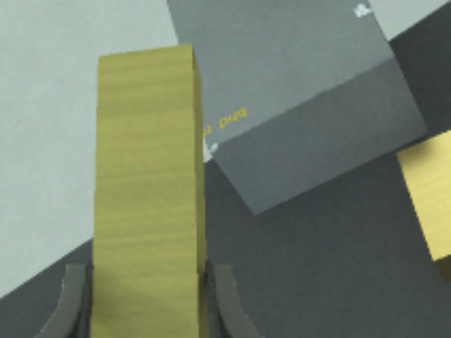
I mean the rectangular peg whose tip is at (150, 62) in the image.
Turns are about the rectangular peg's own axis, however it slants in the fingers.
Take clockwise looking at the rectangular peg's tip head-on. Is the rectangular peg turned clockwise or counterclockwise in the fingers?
clockwise

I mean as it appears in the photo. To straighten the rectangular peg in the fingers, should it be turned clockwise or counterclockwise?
clockwise

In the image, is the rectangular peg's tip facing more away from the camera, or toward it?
away

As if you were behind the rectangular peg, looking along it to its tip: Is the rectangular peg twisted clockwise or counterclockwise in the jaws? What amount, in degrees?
counterclockwise, 12°
